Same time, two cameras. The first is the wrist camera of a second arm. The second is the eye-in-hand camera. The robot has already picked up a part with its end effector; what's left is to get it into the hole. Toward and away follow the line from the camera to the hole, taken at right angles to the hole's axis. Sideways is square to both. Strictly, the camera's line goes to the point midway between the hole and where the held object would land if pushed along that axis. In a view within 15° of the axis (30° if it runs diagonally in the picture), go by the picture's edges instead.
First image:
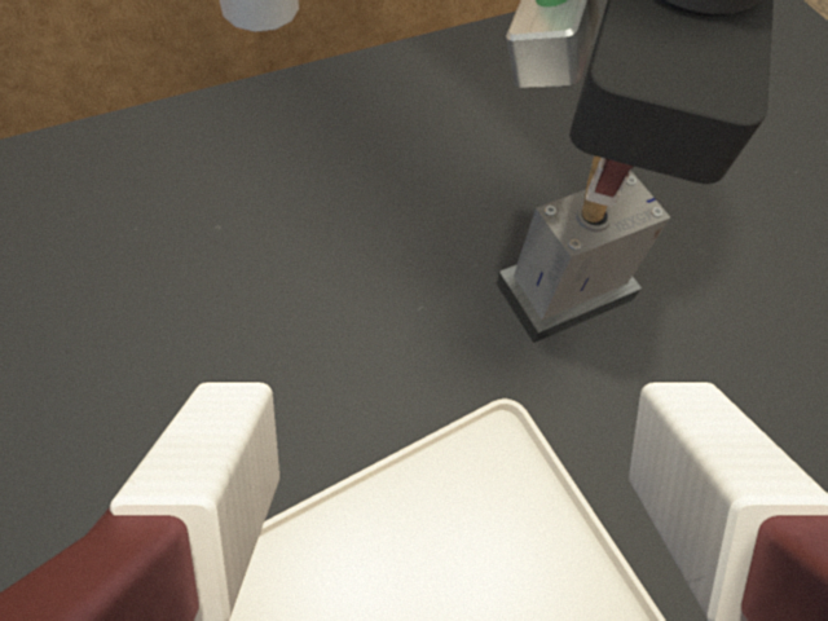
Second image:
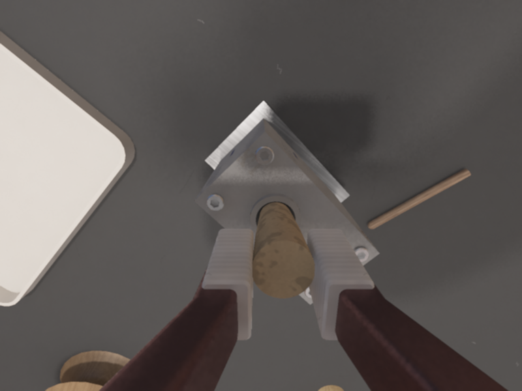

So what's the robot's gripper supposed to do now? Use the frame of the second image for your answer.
Swing the part's tail end 6° away from the viewer, pivoting on its leading end. Shift the part 0.1 cm away from the viewer. Then push it straight in.
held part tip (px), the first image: (592, 213)
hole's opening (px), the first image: (594, 215)
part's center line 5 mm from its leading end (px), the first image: (594, 207)
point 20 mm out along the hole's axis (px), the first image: (606, 190)
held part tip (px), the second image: (275, 217)
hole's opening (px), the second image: (275, 220)
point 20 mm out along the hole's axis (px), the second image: (279, 248)
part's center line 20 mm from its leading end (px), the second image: (278, 239)
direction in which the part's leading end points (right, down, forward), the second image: [0.00, -0.24, 0.97]
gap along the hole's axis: 0.1 cm
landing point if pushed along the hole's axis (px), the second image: (275, 216)
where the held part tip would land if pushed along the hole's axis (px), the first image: (592, 214)
